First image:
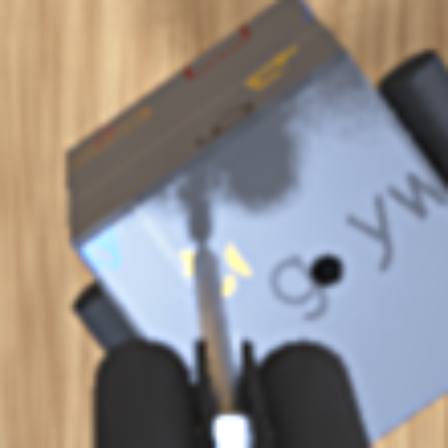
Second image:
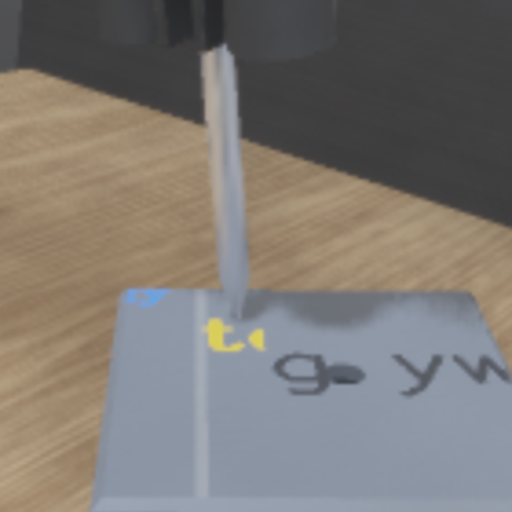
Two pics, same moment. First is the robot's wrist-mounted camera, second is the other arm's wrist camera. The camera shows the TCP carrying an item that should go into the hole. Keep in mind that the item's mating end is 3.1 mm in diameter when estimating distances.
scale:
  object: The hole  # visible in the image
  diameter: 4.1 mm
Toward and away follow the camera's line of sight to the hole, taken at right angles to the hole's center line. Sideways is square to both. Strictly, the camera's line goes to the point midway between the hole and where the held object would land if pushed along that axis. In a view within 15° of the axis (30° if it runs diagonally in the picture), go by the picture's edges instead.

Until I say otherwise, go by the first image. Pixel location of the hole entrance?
(327, 270)
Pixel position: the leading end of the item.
(202, 242)
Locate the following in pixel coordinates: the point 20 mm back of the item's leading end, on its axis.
(214, 332)
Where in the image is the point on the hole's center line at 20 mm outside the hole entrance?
(366, 347)
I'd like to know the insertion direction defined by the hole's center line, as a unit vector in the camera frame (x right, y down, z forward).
[-0.05, -0.17, 0.98]
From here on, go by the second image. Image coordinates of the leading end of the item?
(237, 318)
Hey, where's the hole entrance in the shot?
(343, 374)
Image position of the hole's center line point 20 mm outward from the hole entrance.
(354, 170)
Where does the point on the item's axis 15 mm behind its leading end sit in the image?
(227, 181)
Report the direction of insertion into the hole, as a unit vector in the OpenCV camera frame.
[-0.01, 0.94, 0.35]
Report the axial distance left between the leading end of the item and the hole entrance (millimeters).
0.1
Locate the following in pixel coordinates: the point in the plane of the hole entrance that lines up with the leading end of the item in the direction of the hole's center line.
(237, 320)
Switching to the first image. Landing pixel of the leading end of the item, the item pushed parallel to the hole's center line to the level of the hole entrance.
(202, 241)
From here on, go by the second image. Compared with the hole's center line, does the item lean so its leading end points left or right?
right
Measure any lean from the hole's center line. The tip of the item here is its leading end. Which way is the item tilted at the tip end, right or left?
Right
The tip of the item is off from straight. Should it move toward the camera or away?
toward
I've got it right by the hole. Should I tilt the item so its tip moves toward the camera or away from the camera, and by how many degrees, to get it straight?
Tip toward the camera, 3°
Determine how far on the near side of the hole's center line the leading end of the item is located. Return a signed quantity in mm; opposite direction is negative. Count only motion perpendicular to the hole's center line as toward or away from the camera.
-10.6
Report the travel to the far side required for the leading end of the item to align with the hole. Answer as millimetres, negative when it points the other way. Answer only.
-10.6
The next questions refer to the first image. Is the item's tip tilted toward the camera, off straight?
Yes.
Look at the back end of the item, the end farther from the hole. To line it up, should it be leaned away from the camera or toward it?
Toward it
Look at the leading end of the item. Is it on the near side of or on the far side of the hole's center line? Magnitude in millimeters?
8.9 mm to the near side
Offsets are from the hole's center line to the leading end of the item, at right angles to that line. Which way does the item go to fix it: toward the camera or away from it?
Away from the camera, 8.9 mm.
